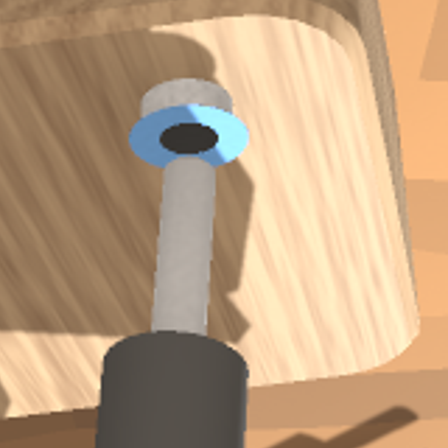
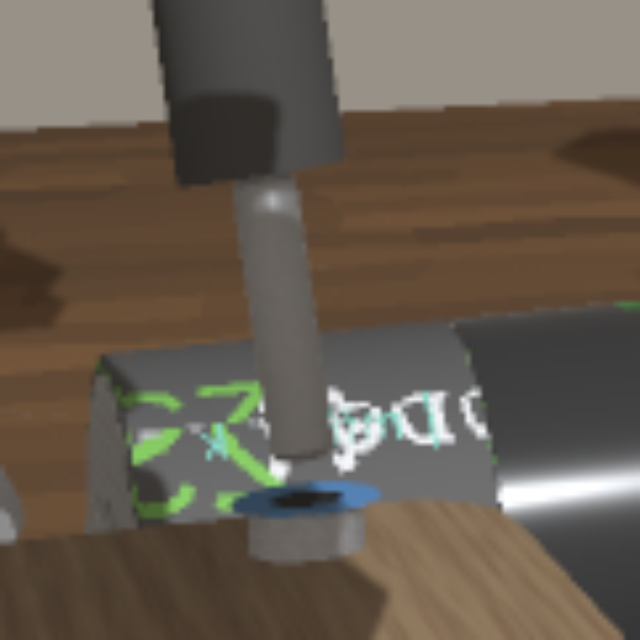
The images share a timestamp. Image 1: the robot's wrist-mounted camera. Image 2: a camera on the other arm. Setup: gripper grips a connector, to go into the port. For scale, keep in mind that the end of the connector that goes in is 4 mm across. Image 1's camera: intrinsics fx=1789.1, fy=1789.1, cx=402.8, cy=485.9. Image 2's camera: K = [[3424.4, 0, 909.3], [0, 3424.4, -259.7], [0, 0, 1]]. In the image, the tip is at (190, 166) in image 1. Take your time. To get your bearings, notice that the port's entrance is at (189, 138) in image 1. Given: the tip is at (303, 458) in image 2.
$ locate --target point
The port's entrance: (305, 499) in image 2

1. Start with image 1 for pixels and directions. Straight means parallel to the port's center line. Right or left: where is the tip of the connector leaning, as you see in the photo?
right
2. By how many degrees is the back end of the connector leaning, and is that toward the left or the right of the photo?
6°, toward the left.
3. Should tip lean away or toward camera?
toward
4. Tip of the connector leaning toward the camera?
No
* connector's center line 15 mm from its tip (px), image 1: (178, 333)
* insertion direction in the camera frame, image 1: [-0.09, -0.93, 0.36]
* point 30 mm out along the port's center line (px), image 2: (286, 20)
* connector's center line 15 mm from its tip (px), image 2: (269, 220)
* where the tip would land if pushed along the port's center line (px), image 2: (305, 499)
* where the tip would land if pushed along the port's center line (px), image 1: (189, 138)
